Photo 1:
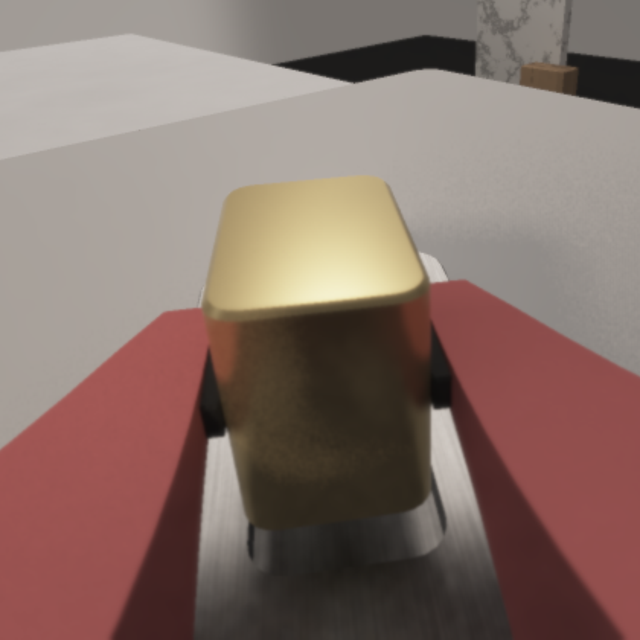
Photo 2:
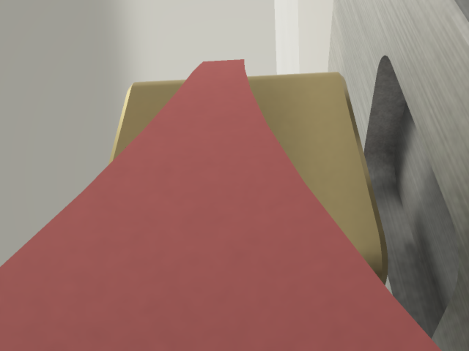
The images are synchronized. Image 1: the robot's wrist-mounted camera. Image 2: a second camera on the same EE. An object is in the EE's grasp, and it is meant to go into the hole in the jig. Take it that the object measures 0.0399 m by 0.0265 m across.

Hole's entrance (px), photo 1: (339,452)
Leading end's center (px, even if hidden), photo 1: (331,423)
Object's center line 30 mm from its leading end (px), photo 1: (314,261)
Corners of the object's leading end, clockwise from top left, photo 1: (258,361), (388,346), (430,507), (249,533)
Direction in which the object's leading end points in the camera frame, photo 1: [0.05, 0.88, 0.47]
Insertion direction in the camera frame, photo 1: [0.05, 0.88, 0.47]
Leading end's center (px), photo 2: (352,204)
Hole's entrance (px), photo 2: (396,199)
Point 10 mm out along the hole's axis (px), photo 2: (331,201)
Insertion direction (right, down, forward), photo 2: [1.00, -0.04, -0.05]
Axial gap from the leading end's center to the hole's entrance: 6.6 mm
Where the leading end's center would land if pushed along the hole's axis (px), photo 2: (395,202)
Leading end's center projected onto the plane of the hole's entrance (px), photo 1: (334,452)
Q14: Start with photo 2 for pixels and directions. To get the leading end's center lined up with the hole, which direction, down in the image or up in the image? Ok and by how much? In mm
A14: Up, 0.5 mm
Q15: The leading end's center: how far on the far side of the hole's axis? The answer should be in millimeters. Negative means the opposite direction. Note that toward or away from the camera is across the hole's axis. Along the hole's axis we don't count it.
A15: 0.7
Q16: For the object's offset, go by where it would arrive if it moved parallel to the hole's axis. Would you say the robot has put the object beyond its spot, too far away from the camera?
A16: Yes
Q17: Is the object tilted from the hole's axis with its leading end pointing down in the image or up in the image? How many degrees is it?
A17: 0°
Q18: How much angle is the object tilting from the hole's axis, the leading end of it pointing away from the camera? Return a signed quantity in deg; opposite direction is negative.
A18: 0
